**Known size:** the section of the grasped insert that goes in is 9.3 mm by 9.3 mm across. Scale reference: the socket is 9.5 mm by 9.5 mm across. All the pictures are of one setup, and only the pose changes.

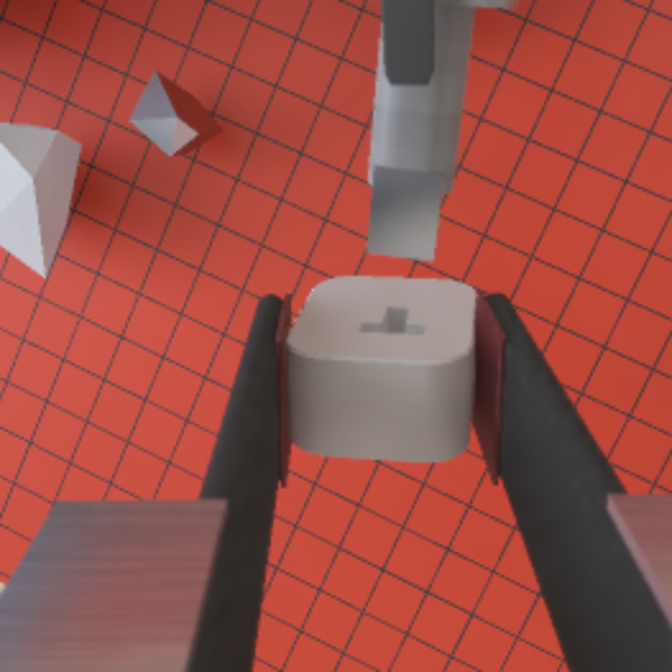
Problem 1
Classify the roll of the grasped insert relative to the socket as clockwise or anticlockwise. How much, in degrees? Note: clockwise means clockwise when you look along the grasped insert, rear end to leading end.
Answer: 0 degrees
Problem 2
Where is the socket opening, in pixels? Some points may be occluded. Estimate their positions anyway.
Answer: [394, 319]

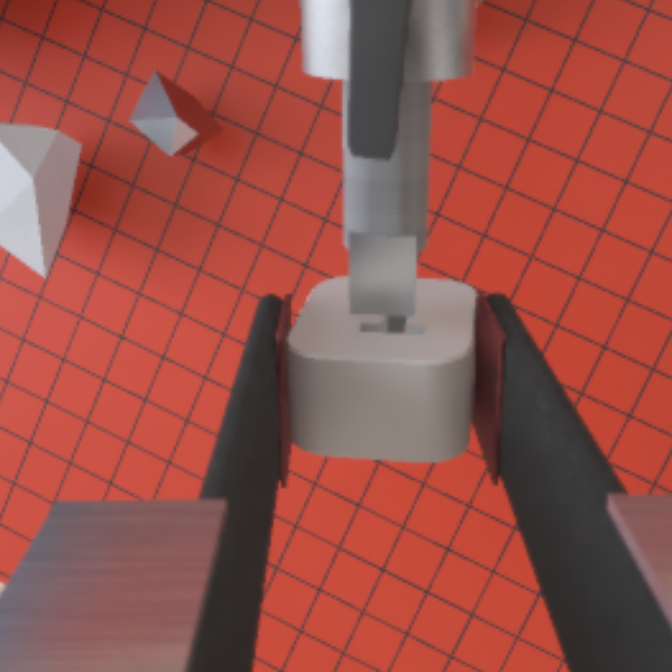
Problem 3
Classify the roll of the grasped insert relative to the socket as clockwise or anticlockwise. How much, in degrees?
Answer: 3 degrees anticlockwise
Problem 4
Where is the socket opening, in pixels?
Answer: [394, 319]

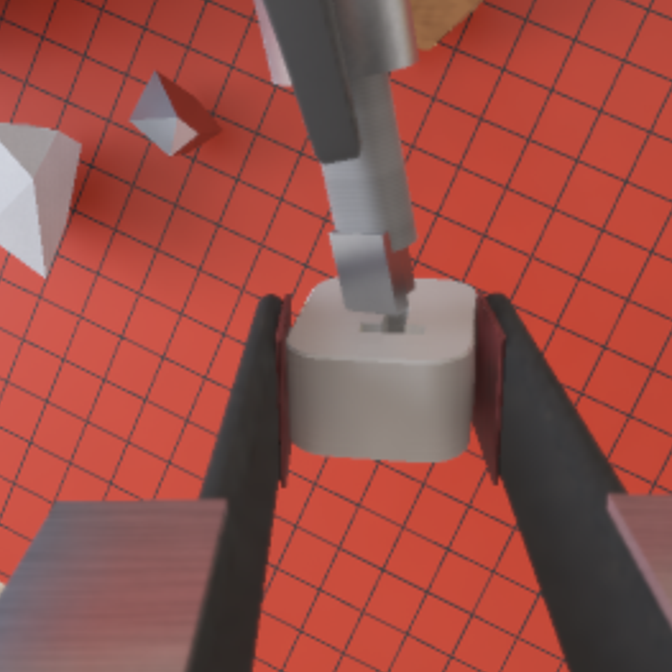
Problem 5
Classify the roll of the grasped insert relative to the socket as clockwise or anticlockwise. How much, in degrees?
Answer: 27 degrees clockwise
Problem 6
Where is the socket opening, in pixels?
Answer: [394, 319]

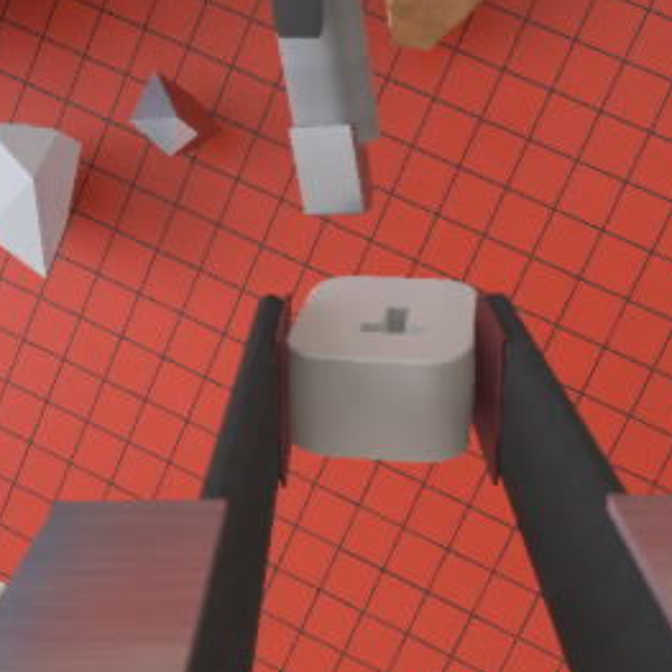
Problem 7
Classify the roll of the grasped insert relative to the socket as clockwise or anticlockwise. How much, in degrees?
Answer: 18 degrees clockwise
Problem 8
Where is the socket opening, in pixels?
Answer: [394, 319]

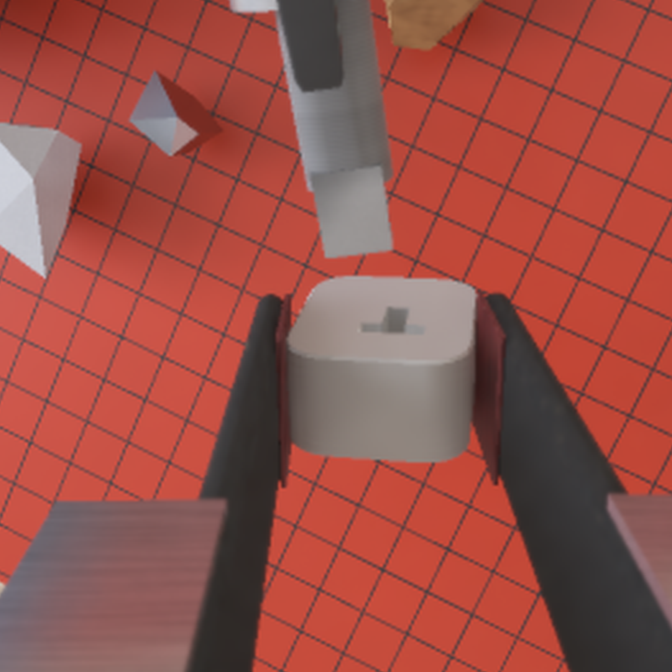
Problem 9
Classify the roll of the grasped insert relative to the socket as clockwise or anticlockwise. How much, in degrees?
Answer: 7 degrees anticlockwise
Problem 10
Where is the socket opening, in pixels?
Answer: [394, 319]

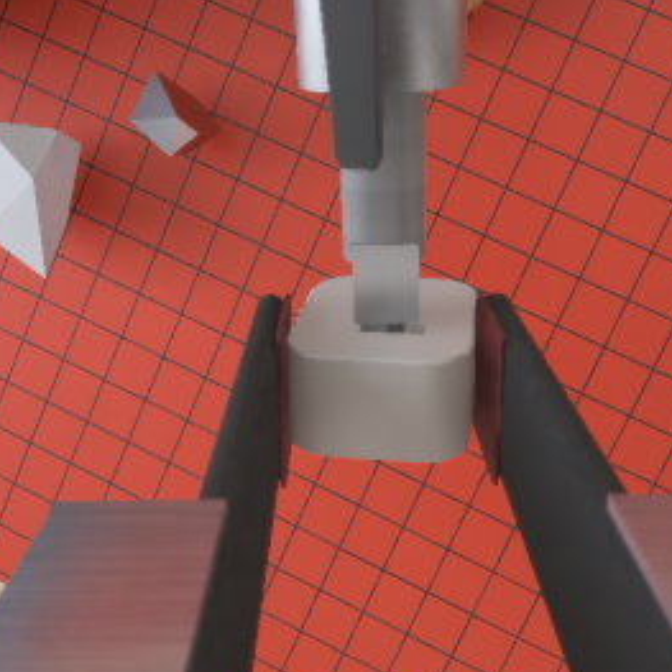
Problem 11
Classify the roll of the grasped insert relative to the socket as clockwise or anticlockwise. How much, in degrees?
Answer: 9 degrees anticlockwise
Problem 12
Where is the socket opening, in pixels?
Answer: [394, 319]

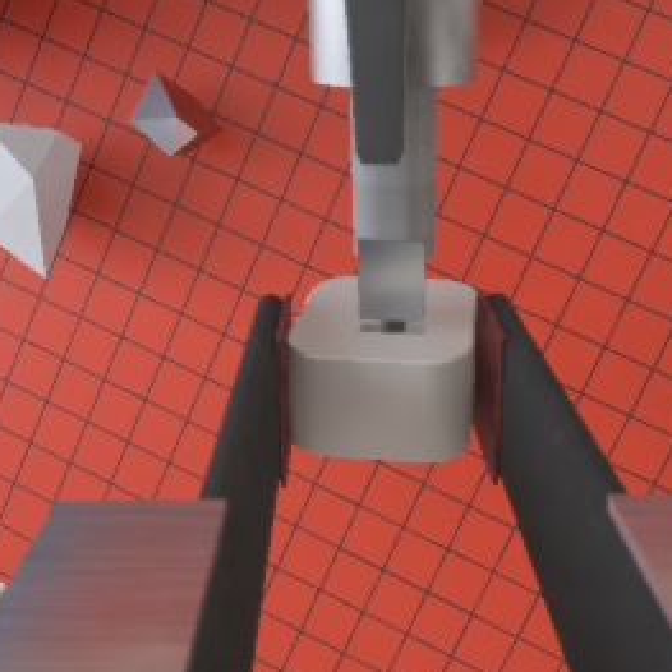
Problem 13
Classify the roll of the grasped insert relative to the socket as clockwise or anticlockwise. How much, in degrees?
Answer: 0 degrees
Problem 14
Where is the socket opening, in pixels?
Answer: [394, 319]

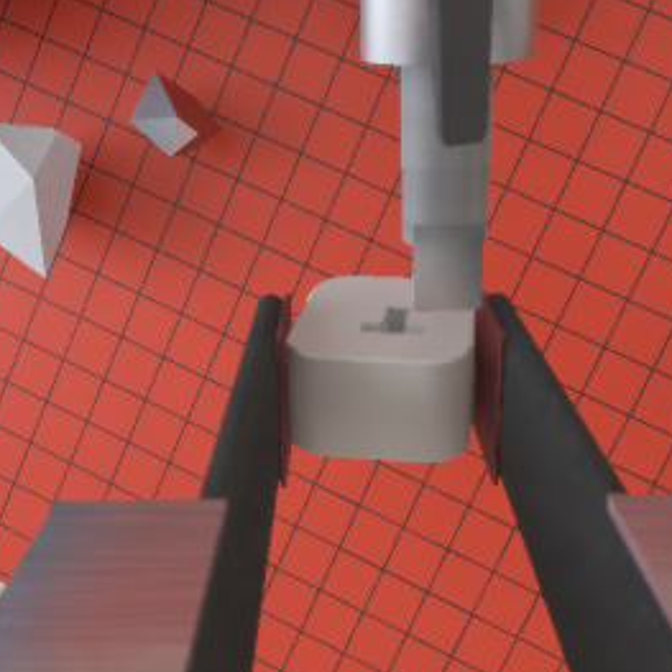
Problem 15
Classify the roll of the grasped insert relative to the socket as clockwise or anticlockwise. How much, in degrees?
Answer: 11 degrees anticlockwise
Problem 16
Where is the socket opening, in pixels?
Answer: [394, 319]
